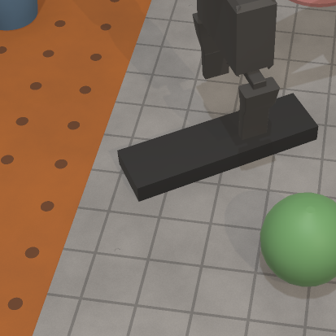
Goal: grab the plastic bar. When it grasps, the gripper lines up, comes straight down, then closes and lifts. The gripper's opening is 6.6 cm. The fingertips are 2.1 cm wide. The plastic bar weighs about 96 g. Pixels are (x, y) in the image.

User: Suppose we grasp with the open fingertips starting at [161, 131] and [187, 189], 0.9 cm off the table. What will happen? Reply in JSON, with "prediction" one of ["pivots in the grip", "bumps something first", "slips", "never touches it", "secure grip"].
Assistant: {"prediction": "secure grip"}
